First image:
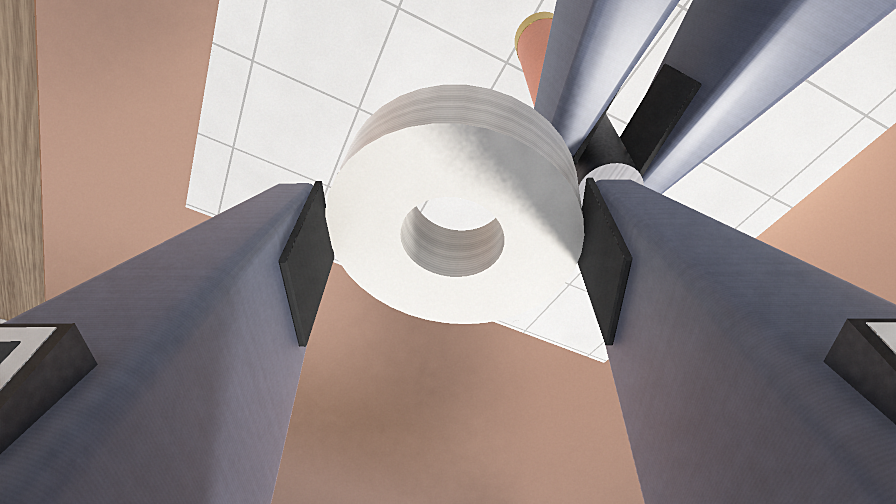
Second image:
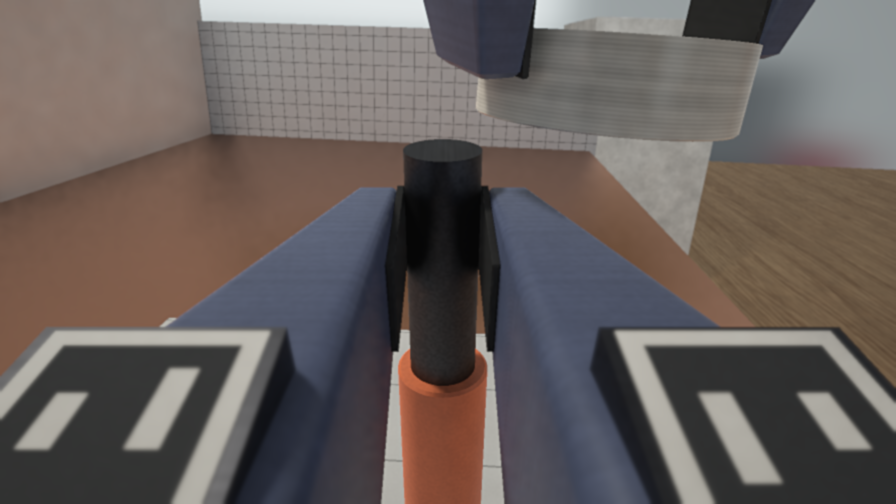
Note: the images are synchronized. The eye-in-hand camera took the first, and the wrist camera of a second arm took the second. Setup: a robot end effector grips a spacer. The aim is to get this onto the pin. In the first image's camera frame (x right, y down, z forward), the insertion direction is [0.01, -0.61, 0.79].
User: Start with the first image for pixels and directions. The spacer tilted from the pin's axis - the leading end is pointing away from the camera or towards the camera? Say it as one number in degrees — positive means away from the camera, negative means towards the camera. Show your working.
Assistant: Leading end at (458, 194)
10 mm back along its center line: (454, 225)
If it were straight, that would be at (459, 222)
The difference has a component of 1.3 px away from the camera
At about 4.47 px/mm, that's 1.3 / 4.47 = 0.3 mm
Its back end leans asin(0.3 / 10) = 2° that way, so its leading end points towards the camera
Answer: -2
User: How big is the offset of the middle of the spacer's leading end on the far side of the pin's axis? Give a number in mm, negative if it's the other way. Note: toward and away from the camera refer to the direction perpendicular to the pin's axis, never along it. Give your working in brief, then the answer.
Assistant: The first image: leading end at (458, 194), pin at (609, 192)
The second image: leading end at (599, 118), pin at (442, 149)
Let g be the gap along the axis, d the offset away from the first image's camera, and s the offset to the right in the first image
s ≈ -29.4 mm
In the first image it looks -11.8 mm out along the axis: 0.58 g + 0.79 d + 0.18 s = -11.8
In the second image it looks 5.7 mm out along the axis: 0.96 g + 0.21 d - 0.18 s = 5.7
Solving: g = 2.7 mm, d = -10.2 mm
Answer: -10.2
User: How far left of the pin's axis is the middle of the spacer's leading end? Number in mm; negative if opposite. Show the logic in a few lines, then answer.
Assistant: Leading end at (458, 194), pin at (609, 192)
Gap along the axis ≈ 2.8 mm
Pushed straight on, it lands at (458, 186)
Its miss has a component of 146.0 px left
Scale that way ≈ 4.97 px/mm
Offset = 146.0 / 4.97 = 29.4 mm
Answer: 29.4
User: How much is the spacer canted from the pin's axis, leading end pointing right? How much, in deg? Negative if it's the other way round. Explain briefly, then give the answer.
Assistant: Leading end at (458, 194)
10 mm back along its center line: (454, 225)
If it were straight, that would be at (459, 222)
The difference has a component of 5.9 px left
At about 5.32 px/mm, that's 5.9 / 5.32 = 1.1 mm
Its back end leans asin(1.1 / 10) = 6° that way, so its leading end points right
Answer: 6
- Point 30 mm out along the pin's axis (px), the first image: (655, 292)
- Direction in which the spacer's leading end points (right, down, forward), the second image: [-0.07, 0.93, 0.36]
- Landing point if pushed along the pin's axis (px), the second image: (597, 133)
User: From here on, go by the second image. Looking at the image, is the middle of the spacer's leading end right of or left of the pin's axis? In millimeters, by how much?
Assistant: 27.1 mm right
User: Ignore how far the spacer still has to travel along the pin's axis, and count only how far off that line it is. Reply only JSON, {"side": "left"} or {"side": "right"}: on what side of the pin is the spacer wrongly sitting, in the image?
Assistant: {"side": "right"}
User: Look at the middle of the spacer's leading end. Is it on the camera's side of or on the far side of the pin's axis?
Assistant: Far side
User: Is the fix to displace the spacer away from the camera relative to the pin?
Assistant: No
